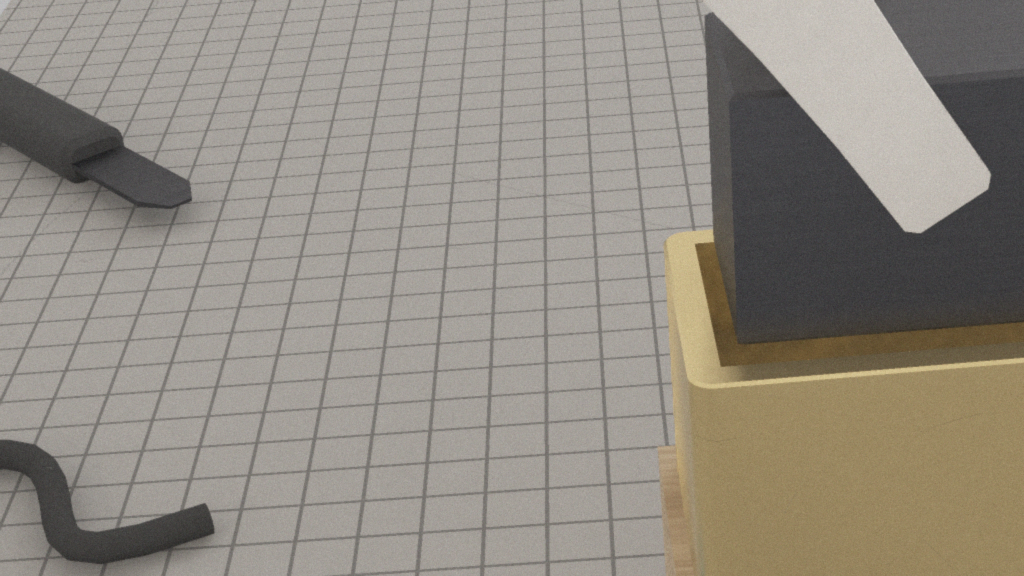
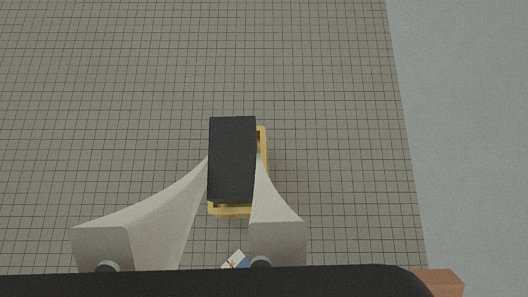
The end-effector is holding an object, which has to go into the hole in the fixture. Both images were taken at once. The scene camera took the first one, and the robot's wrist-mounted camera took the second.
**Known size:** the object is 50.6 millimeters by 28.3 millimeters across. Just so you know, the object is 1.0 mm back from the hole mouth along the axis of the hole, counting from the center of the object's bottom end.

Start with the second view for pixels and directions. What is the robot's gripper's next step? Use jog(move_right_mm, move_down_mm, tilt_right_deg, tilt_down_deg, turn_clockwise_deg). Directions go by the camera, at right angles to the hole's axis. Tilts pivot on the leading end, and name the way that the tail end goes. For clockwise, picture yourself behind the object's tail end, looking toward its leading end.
jog(-0.3, -0.2, 0, 0, 0)

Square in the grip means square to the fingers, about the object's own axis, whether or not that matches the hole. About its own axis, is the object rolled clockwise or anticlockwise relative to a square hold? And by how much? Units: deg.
0.0°
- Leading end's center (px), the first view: [922, 277]
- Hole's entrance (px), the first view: [922, 283]
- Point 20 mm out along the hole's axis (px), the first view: [924, 141]
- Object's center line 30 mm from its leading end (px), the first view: [925, 59]
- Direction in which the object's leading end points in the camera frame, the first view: [0.09, 0.88, 0.47]
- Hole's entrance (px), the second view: [237, 167]
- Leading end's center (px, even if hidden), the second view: [237, 167]
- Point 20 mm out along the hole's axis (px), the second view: [234, 161]
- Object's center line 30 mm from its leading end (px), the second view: [232, 157]
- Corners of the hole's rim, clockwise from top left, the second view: [215, 131], [259, 130], [261, 206], [213, 207]
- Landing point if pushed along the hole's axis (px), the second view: [237, 167]
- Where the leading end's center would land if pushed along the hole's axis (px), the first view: [921, 284]
